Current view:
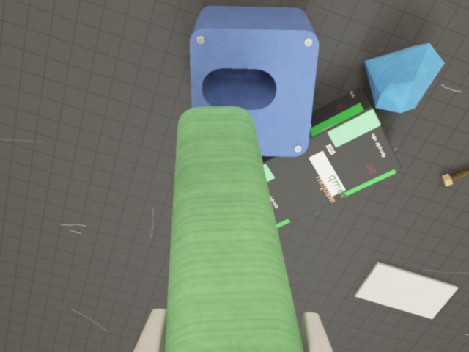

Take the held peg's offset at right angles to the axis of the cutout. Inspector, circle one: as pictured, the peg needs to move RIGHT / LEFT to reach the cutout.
Right
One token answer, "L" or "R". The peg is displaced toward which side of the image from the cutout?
L
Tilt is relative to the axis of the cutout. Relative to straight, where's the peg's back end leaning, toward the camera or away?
It's leaning away from the camera.
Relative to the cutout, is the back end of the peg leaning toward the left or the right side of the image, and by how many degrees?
Toward the right side, 5.4 degrees
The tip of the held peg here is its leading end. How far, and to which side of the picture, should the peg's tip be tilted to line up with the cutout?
5.4° to the right
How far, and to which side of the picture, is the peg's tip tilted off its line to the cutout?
5.4° to the left
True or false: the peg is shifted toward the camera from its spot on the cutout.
False
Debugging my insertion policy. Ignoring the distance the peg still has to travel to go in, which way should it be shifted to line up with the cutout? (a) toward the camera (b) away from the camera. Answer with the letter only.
a
